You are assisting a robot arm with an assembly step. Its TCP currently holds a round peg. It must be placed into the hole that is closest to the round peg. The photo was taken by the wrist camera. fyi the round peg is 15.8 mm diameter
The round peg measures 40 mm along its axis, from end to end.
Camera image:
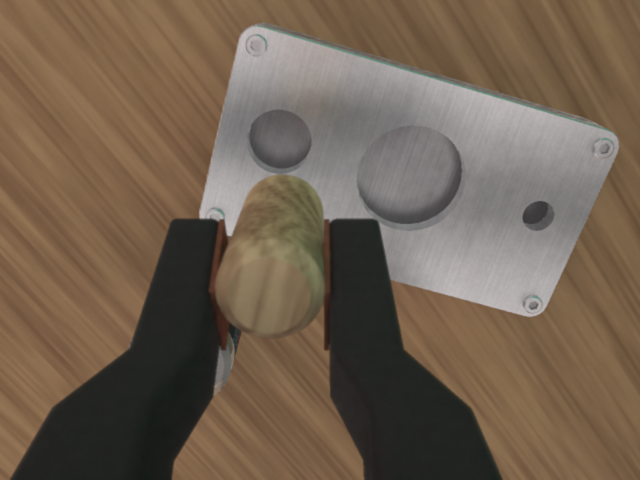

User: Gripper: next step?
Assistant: Shift the round peg 6.5 mm left and 1.7 mm down in the image. Then guide it straight in.

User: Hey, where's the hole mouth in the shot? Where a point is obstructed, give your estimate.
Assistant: x=279, y=142

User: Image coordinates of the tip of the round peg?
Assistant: x=283, y=210

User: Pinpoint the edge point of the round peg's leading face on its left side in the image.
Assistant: x=254, y=210

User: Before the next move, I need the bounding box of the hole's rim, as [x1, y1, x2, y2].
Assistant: [247, 109, 311, 173]

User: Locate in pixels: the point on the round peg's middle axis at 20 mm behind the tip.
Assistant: x=277, y=246

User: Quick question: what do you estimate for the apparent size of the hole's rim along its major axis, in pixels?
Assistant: 65

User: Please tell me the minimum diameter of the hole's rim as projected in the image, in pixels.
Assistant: 63

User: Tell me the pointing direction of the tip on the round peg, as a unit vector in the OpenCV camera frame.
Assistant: [0.00, -0.35, 0.94]

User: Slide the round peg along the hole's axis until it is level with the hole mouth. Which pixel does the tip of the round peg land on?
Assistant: x=300, y=136

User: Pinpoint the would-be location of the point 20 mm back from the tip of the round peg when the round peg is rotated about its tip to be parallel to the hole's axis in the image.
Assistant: x=275, y=247
